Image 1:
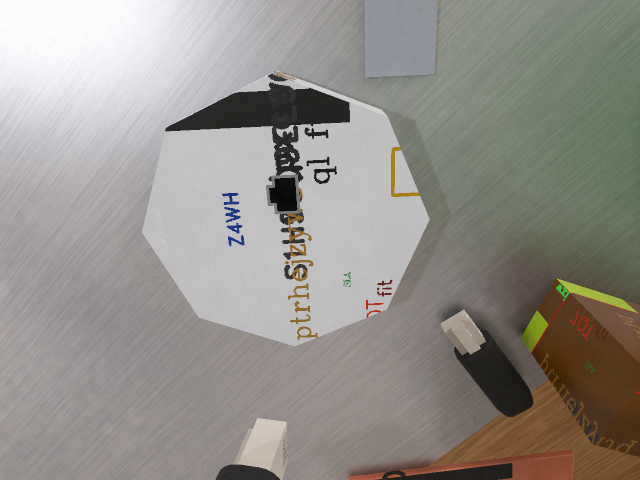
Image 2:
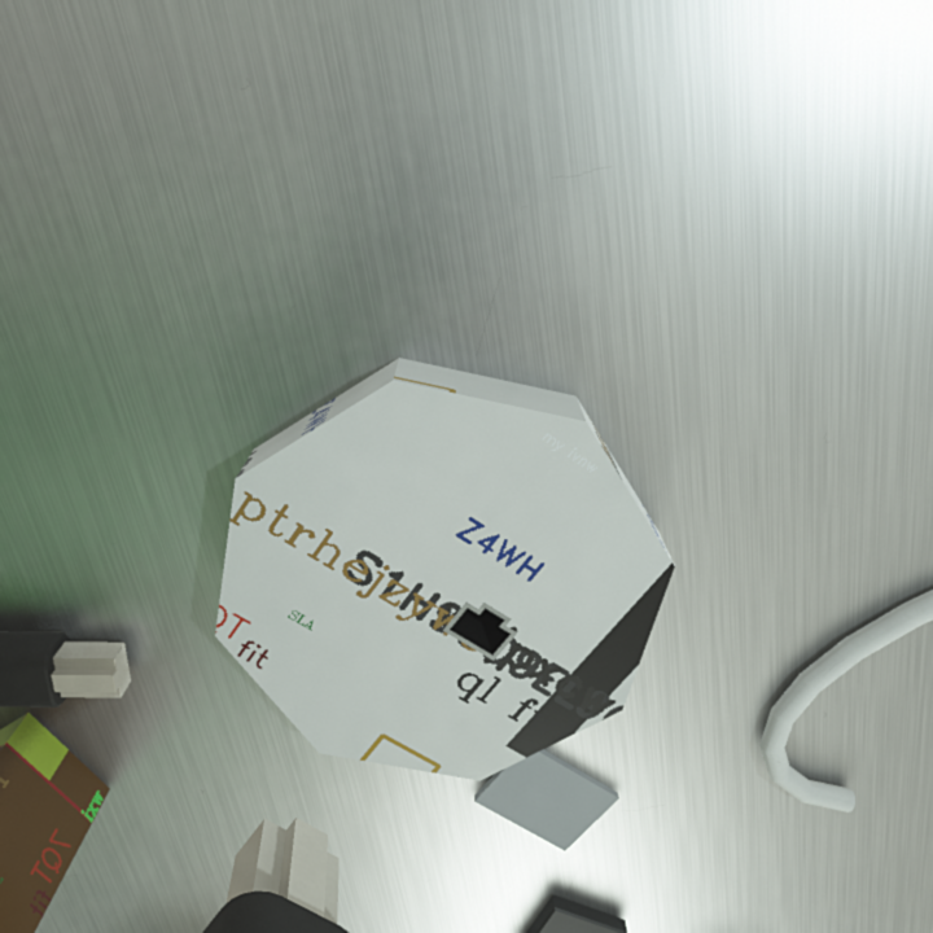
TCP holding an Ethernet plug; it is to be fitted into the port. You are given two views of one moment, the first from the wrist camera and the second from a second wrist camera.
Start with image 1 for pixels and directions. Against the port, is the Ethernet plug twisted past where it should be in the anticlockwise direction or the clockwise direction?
clockwise
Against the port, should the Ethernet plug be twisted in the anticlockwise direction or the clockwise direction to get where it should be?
anticlockwise
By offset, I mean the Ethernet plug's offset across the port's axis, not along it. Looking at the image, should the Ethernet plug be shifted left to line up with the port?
Yes
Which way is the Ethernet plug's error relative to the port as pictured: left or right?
Right
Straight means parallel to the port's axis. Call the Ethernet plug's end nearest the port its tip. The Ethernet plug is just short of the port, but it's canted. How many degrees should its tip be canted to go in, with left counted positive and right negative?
+10°
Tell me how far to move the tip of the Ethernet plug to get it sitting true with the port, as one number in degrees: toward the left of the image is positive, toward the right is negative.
10°
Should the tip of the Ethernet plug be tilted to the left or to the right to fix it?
The tip should be tilted to the left.
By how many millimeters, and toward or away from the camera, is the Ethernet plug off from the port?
31.8 mm away from the camera.
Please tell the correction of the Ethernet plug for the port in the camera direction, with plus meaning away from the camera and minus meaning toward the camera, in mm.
-31.8 mm
